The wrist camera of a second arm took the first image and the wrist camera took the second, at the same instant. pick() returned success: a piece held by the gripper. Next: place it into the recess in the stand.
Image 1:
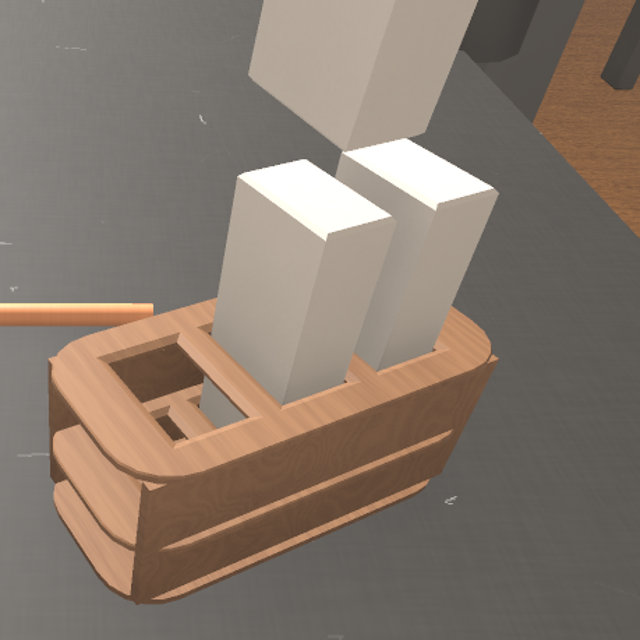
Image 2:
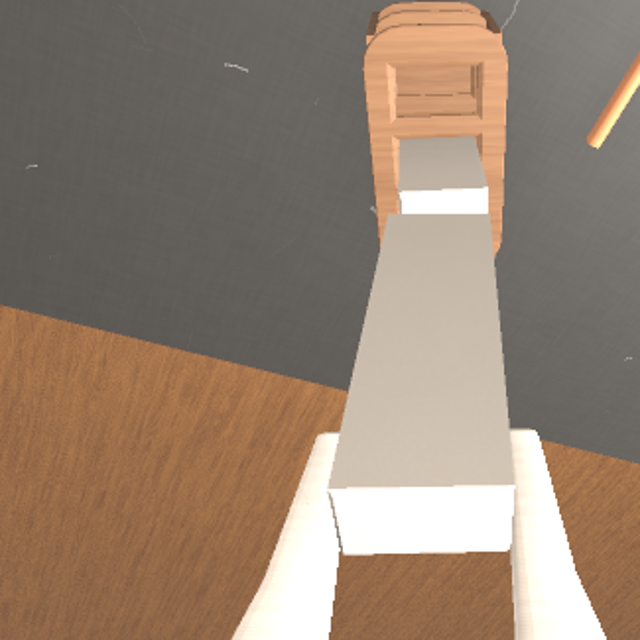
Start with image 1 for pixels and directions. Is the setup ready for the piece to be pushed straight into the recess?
No. Tilt the piece's tail end 3.1° to the left and 3.8° further from the camera, pivoting on its tip. Move the piece 19.5 mm to the left and 14.0 mm nearer to the camera. Then guide it straight in.
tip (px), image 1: (332, 107)
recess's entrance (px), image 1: (176, 386)
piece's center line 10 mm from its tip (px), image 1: (350, 47)
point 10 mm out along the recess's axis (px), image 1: (181, 349)
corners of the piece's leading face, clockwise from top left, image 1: (253, 81), (320, 69), (415, 135), (344, 152)
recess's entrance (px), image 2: (436, 92)
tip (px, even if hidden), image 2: (439, 237)
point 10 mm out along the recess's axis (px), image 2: (437, 102)
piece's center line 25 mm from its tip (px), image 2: (436, 295)
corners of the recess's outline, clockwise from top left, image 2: (392, 68), (477, 66), (477, 115), (396, 118)
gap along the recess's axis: 55.7 mm
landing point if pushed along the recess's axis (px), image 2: (432, 153)
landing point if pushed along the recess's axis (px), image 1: (270, 362)
